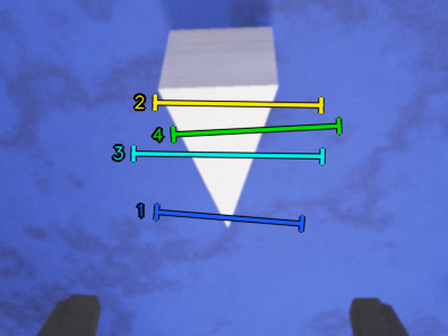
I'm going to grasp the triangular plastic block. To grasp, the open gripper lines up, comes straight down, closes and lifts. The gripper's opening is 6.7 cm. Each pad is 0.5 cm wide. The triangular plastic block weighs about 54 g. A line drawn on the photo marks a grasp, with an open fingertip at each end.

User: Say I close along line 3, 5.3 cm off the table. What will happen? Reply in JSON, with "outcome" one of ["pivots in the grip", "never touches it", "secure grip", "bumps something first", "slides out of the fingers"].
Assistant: {"outcome": "never touches it"}
